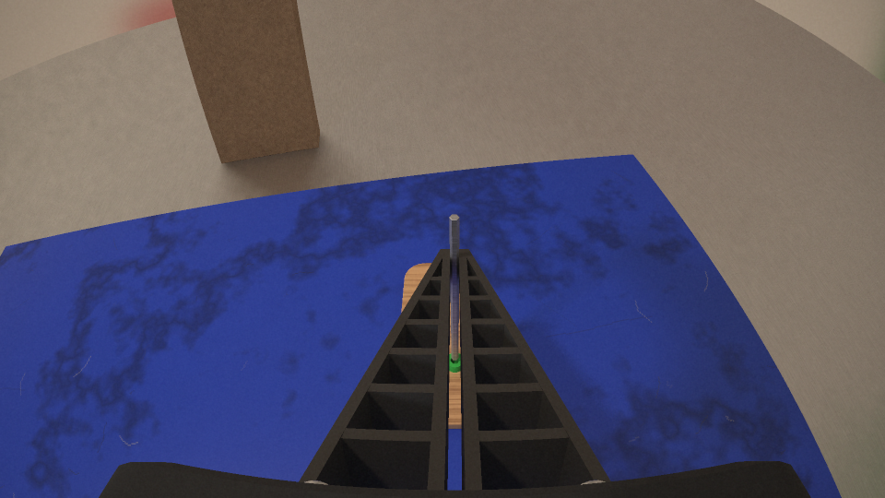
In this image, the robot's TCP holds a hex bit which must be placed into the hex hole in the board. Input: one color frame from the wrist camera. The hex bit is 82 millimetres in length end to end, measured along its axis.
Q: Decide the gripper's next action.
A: It's lined up and straight, so push it straight in.
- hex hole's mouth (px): [455, 359]
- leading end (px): [454, 358]
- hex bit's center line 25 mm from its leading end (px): [454, 325]
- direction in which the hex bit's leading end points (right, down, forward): [0.03, 0.70, 0.71]
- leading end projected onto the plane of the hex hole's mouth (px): [454, 359]
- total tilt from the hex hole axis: 0.1 deg
